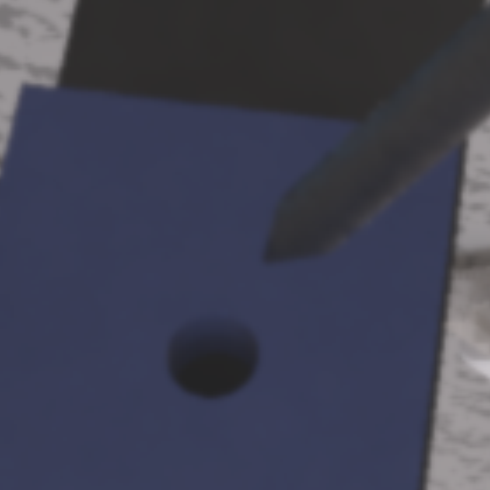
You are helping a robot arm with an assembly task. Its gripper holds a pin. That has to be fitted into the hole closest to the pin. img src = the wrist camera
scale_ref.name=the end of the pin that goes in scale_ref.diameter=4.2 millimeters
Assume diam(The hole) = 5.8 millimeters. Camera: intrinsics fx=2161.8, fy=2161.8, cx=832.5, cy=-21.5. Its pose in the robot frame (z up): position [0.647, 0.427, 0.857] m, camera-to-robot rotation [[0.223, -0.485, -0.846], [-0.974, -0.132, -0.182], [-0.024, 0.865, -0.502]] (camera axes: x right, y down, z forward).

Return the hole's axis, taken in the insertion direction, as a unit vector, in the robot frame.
[-1.00, 0.00, 0.00]

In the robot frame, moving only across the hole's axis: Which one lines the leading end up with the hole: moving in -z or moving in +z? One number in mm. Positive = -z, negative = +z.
-0.3

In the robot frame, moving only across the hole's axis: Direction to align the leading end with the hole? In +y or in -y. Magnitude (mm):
3.4 mm +y

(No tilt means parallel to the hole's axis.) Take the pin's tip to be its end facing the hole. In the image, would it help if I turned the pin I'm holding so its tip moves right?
Yes

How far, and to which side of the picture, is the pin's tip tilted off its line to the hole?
21° to the left
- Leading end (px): (267, 259)
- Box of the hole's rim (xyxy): [166, 313, 259, 398]
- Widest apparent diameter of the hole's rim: 94 px
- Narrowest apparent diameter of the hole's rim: 84 px
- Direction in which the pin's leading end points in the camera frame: [-0.57, 0.43, 0.70]
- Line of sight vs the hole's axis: 20°
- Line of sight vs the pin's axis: 29°
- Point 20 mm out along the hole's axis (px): (206, 236)
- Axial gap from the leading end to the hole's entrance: 17.0 mm
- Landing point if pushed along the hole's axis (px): (266, 357)
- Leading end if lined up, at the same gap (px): (207, 256)
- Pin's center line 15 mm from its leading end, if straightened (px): (268, 151)
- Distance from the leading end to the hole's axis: 3.4 mm
